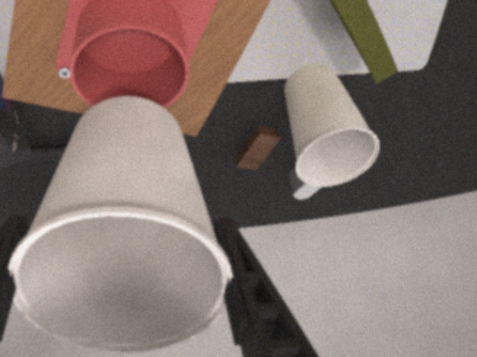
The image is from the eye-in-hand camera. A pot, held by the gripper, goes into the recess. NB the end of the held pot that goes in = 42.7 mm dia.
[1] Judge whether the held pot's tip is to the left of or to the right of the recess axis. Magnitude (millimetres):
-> Left, 0.4 mm

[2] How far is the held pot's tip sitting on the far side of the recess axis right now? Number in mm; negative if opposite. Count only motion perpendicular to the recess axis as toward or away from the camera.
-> 12.7

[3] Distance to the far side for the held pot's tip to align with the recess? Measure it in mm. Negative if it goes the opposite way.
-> -12.7

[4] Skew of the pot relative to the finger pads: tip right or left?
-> Right

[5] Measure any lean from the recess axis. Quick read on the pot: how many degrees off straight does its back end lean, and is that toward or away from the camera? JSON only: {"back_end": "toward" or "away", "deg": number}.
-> {"back_end": "toward", "deg": 16}

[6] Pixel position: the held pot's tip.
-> (127, 145)

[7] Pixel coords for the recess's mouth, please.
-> (129, 75)

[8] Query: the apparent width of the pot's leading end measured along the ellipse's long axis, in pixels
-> 110 px

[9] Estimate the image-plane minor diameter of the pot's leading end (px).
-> 92 px

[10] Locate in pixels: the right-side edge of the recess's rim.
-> (185, 75)

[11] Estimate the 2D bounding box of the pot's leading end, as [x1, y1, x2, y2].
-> [73, 96, 182, 188]

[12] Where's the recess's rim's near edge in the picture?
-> (129, 29)

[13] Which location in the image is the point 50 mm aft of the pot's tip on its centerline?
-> (122, 236)

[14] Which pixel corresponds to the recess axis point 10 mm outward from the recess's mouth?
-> (129, 91)

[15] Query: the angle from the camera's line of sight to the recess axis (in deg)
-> 40 deg

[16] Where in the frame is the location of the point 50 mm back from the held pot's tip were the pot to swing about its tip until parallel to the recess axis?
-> (125, 262)

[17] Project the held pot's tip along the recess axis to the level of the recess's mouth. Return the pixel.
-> (128, 98)
